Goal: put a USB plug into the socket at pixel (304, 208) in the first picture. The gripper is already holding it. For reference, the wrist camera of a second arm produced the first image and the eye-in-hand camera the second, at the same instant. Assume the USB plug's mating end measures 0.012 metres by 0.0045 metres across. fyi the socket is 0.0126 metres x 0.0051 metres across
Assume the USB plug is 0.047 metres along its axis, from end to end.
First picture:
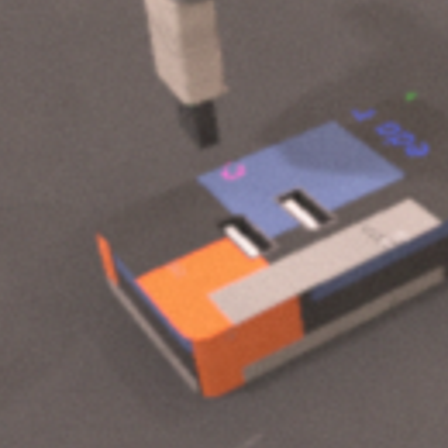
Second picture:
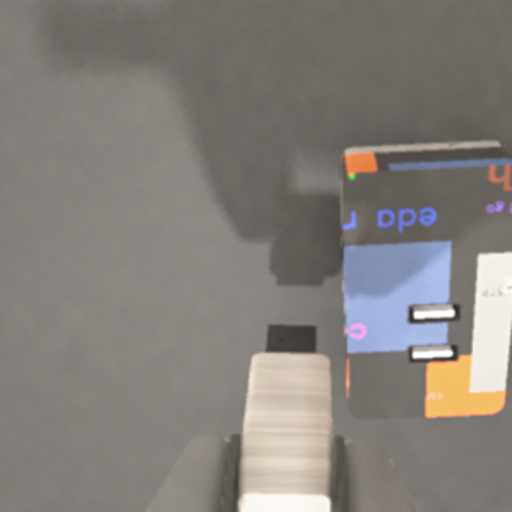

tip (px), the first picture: [199, 134]
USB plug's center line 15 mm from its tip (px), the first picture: [188, 69]
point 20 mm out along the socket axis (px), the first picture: [294, 115]
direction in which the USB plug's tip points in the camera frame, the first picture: [0.00, 0.82, 0.58]
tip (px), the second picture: [292, 331]
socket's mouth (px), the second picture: [434, 313]
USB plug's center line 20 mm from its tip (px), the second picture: [289, 394]
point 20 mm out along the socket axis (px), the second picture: [452, 373]
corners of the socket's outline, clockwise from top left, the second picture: [409, 306], [460, 303], [459, 320], [409, 323]
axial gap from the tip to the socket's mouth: 0 mm
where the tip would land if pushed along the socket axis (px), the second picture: [292, 331]
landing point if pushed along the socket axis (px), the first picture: [199, 134]

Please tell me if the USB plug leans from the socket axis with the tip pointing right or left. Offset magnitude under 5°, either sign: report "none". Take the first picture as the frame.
none

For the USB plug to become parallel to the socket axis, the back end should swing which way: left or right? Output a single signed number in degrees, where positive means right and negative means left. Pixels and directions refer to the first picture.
0

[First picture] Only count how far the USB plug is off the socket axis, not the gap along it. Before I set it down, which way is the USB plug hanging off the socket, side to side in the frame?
Left

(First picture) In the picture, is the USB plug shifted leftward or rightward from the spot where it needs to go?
It's shifted leftward.

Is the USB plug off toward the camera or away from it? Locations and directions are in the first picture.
away

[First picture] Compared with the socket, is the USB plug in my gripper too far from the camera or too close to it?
It's too far from the camera.

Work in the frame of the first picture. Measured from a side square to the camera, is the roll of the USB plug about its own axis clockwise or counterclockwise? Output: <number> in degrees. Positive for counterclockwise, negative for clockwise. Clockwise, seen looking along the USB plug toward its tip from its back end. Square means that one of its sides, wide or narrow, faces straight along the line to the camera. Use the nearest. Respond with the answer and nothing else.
18

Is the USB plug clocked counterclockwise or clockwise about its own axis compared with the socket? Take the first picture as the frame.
clockwise

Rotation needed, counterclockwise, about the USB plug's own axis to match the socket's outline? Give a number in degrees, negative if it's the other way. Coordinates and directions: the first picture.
5
